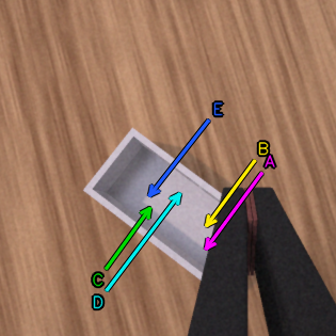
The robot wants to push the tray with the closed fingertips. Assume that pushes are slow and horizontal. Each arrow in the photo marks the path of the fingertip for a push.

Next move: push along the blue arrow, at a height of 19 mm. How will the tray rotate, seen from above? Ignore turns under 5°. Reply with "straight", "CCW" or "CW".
CCW
